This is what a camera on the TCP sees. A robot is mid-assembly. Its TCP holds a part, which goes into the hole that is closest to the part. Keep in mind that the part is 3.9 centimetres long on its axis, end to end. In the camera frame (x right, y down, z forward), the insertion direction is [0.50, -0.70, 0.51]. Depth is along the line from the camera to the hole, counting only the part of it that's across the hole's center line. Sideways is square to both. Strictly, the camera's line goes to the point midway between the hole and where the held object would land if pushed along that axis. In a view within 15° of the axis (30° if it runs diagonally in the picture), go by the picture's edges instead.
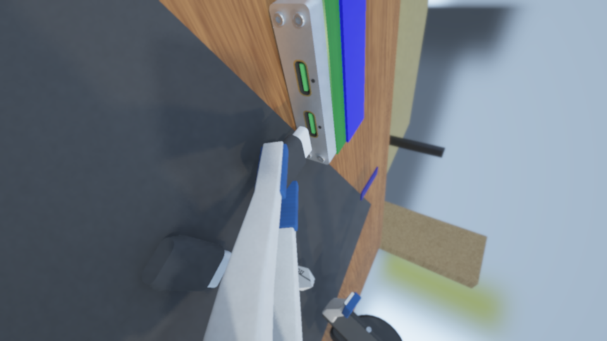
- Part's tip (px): [305, 139]
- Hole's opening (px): [310, 124]
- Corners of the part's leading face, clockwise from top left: [298, 125], [307, 127], [312, 151], [303, 149]
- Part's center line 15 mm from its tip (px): [291, 157]
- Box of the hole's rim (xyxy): [303, 110, 317, 137]
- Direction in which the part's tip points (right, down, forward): [0.50, -0.70, 0.51]
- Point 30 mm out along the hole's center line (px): [282, 160]
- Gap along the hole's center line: 10.8 mm
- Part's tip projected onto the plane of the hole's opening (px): [314, 126]
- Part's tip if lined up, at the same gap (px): [301, 136]
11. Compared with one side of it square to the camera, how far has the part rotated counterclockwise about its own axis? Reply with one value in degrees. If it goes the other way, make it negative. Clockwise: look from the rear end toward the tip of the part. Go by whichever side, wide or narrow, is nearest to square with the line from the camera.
35
